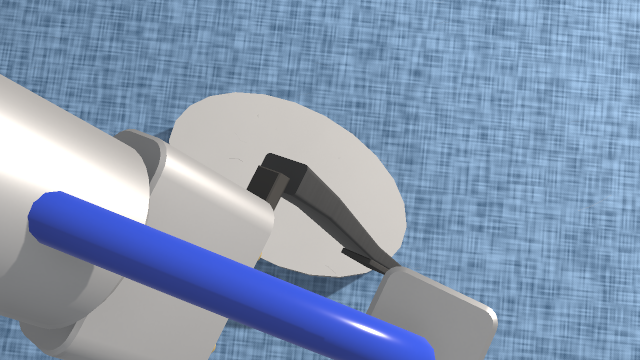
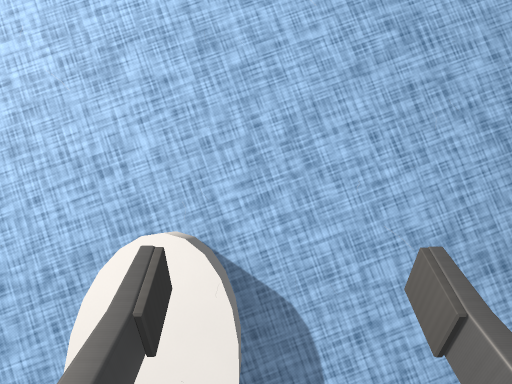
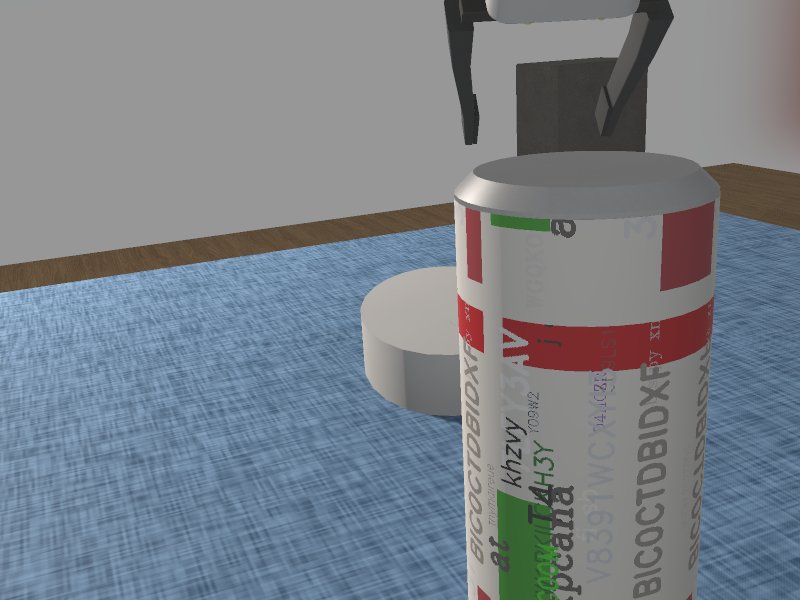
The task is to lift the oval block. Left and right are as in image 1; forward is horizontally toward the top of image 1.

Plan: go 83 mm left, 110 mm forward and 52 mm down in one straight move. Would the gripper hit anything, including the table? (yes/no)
no
